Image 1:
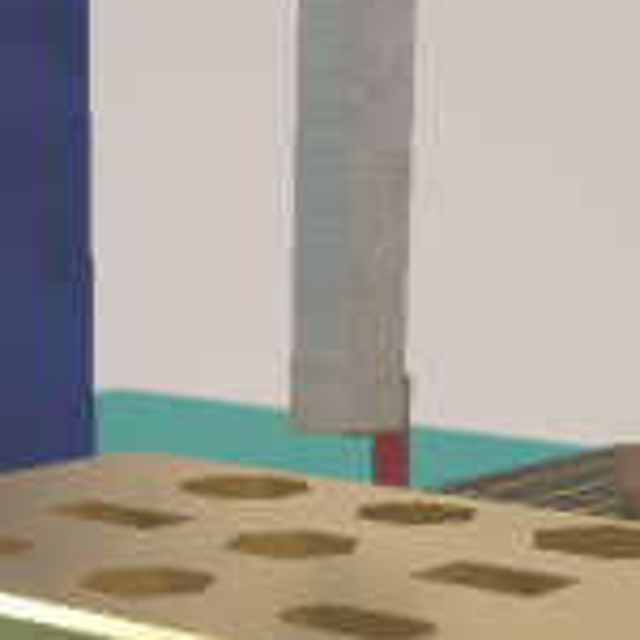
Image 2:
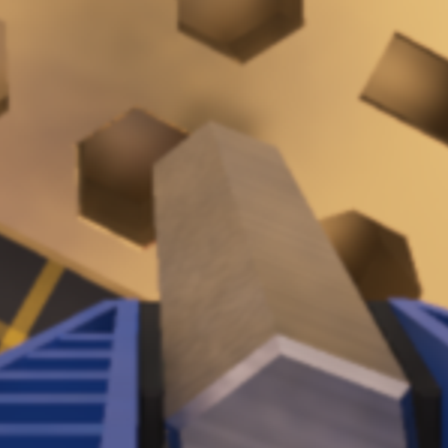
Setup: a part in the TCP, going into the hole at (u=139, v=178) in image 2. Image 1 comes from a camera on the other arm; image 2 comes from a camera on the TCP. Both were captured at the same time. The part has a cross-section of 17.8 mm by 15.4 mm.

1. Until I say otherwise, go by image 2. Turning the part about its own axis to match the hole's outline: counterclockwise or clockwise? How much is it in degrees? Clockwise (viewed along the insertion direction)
7 degrees clockwise

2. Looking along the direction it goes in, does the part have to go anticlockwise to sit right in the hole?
No

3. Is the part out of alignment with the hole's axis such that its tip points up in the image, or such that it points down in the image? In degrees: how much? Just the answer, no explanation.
1 degree up

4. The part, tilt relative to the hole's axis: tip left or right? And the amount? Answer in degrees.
1 degree right

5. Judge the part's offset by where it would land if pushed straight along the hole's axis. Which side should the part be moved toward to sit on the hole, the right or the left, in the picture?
left

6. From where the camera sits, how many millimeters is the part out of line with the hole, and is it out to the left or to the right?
10 mm, to the right

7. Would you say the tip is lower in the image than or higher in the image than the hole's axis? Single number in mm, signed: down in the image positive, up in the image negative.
0
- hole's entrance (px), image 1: [415, 512]
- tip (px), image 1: [346, 428]
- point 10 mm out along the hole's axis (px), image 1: [417, 440]
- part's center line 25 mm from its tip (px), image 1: [351, 245]
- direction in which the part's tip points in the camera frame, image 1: [-0.02, 0.98, 0.20]
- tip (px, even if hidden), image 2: [219, 190]
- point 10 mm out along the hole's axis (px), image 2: [140, 191]
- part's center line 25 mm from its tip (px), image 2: [230, 231]
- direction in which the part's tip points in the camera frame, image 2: [0.00, -0.12, 0.99]
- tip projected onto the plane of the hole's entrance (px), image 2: [214, 175]
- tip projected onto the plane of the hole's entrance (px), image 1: [345, 510]

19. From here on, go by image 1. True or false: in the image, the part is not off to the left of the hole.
False

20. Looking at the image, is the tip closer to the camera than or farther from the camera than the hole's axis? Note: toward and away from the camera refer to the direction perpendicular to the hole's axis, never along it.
farther

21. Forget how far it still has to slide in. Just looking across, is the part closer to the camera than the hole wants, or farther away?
farther away
